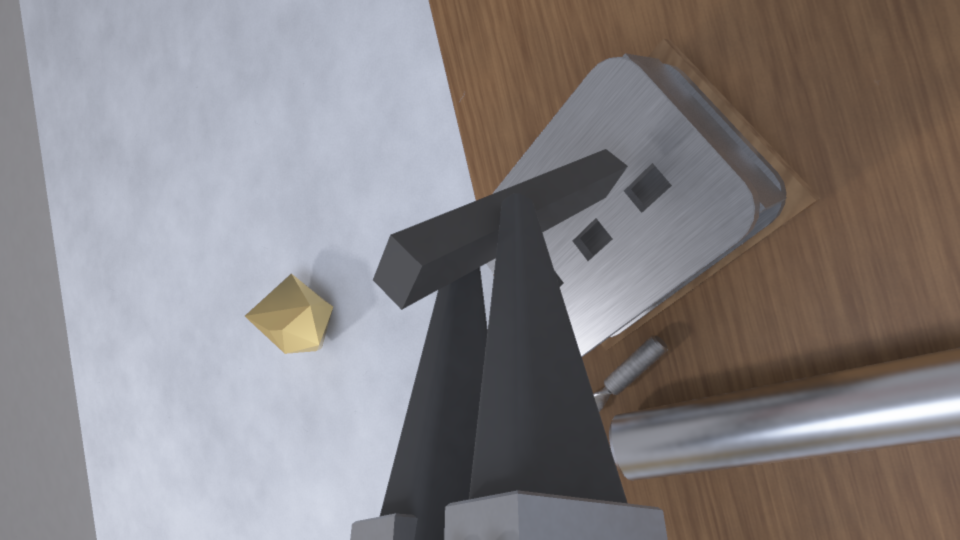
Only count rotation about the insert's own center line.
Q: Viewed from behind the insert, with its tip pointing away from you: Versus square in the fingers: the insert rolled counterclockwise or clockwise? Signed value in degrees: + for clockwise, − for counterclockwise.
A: -20

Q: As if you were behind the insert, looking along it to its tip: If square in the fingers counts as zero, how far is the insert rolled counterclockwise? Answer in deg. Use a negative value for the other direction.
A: 20

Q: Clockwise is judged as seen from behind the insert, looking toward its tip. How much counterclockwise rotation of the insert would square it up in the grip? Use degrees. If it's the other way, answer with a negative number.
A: -20

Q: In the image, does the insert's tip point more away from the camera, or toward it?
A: Away
